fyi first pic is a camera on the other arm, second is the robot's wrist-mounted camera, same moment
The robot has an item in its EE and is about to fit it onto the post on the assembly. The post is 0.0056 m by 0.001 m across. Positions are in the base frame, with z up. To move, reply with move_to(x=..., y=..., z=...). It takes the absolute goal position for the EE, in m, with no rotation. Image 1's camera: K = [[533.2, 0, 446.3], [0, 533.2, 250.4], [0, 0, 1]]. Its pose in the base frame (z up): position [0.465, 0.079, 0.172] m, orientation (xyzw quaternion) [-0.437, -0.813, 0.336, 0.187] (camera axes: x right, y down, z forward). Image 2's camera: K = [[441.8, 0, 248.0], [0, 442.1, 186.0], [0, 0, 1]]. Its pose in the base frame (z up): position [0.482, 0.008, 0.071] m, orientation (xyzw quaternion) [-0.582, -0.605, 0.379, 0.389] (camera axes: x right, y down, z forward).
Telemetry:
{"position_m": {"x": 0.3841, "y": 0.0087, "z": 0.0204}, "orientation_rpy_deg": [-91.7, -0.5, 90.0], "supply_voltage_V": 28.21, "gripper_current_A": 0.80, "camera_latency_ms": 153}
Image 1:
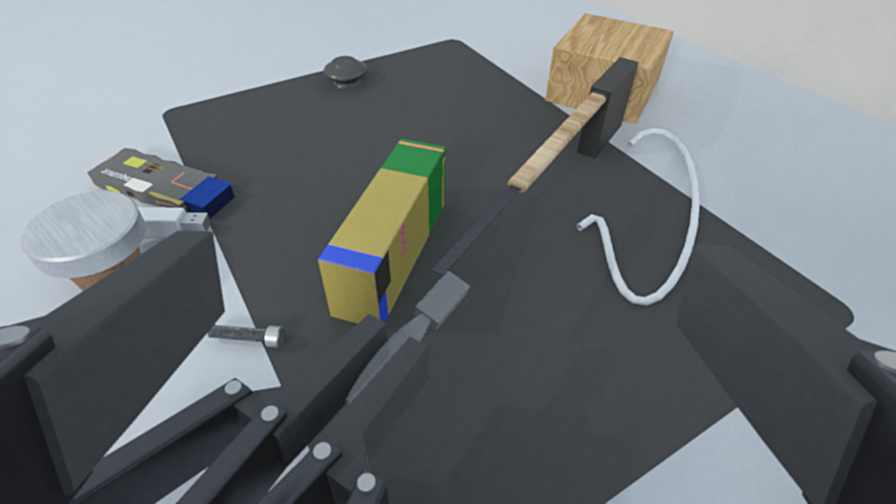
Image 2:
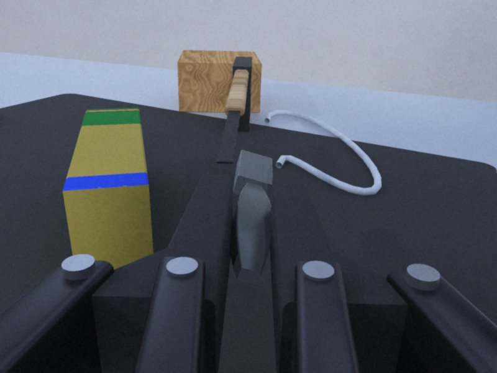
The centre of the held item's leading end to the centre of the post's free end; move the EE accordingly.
move_to(x=0.3839, y=-0.0010, z=0.0196)

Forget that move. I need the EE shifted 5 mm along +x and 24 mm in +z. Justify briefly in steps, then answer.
Now at {"x": 0.3841, "y": 0.0087, "z": 0.0204}
Move by {"x": 0.0050, "y": 0.0000, "z": 0.0240}
x: 0.3841 + 0.0050 = 0.3891
y: 0.0087 + 0.0000 = 0.0087
z: 0.0204 + 0.0240 = 0.0444
Final answer: move_to(x=0.3891, y=0.0087, z=0.0444)
